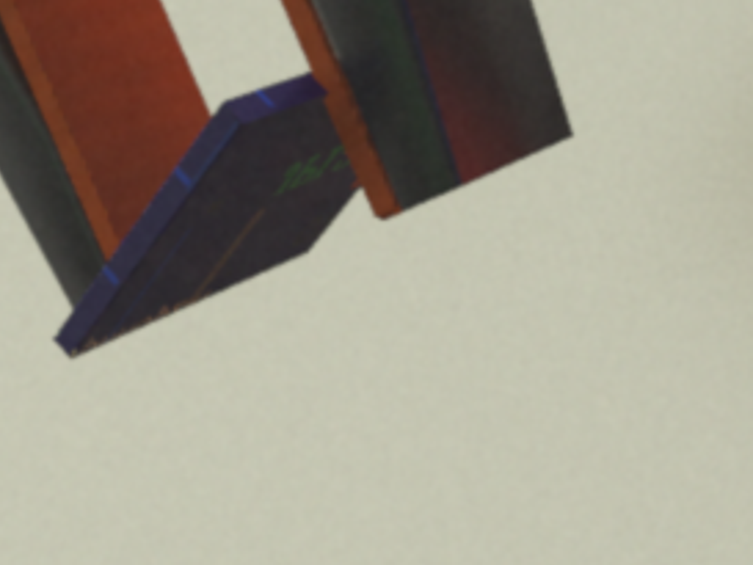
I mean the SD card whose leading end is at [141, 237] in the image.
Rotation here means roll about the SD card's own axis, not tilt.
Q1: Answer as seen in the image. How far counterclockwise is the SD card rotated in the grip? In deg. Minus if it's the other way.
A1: 24

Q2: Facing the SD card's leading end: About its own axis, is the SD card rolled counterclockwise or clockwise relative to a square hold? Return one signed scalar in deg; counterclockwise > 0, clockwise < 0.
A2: 24

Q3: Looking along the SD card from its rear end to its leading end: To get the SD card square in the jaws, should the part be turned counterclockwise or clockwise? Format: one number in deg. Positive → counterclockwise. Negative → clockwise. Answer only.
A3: 24

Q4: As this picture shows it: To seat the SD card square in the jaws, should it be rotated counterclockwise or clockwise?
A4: Clockwise
